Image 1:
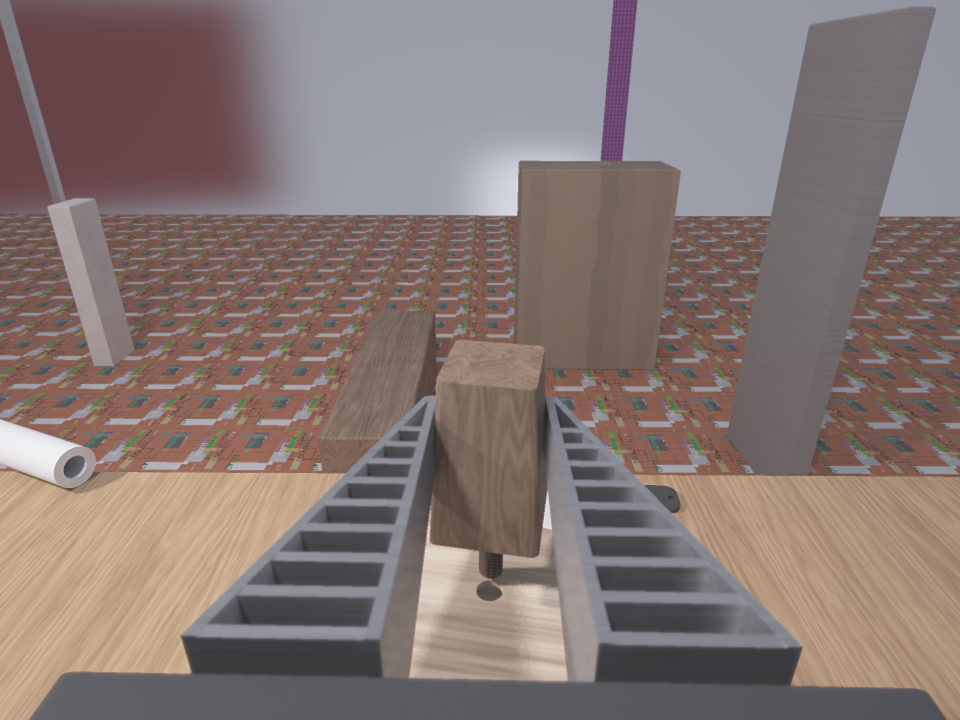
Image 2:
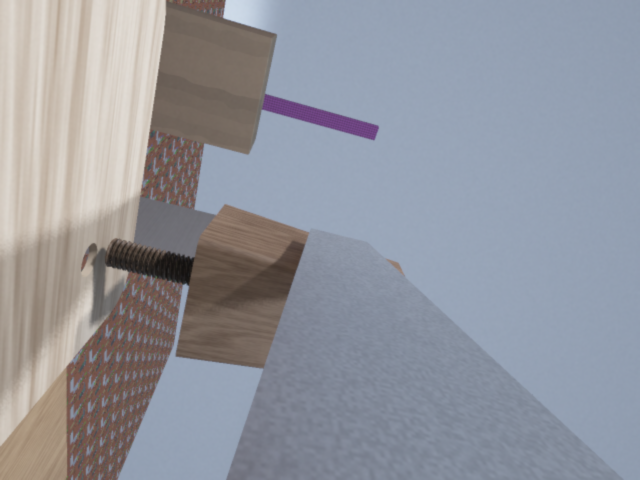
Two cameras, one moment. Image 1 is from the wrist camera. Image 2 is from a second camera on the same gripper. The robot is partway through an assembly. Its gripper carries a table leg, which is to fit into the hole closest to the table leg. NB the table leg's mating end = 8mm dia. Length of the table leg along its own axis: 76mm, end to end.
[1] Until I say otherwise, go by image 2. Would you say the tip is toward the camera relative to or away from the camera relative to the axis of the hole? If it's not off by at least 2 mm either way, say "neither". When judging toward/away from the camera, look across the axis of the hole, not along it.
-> Away

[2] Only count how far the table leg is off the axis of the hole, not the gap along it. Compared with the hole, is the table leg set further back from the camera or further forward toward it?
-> Further back

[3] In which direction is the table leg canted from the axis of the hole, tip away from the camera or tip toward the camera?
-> Away

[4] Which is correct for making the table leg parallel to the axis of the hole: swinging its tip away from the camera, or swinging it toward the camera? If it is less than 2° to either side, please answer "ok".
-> ok

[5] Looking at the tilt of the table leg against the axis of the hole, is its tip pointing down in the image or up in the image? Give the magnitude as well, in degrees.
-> Up, 1.2°

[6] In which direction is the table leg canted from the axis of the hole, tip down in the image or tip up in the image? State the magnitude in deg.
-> Up, 1.2°

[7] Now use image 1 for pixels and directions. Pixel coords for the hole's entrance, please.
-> [489, 590]

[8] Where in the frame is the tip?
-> [490, 570]

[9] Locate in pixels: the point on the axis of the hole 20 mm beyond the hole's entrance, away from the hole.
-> [490, 541]

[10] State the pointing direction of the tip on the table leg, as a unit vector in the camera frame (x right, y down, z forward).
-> [0.00, 0.89, 0.45]

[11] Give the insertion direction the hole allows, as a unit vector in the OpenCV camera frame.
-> [0.00, 0.91, 0.42]

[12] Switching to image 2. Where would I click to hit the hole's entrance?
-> [89, 260]

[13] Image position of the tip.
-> [111, 252]

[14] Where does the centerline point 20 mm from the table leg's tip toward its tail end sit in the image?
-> [188, 270]

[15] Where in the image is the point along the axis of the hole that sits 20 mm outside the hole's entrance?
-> [171, 278]

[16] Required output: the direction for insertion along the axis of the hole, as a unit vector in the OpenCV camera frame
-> [-0.96, -0.23, -0.13]

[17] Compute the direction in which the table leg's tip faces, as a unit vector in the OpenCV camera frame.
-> [-0.96, -0.25, -0.10]

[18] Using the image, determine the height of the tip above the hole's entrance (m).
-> 0.0029 m

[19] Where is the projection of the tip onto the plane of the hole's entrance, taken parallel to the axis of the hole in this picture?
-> [99, 249]

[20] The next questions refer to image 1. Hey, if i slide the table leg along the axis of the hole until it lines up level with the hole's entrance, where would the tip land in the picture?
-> [490, 577]

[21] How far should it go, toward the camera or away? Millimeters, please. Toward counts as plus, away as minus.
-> +5.8 mm
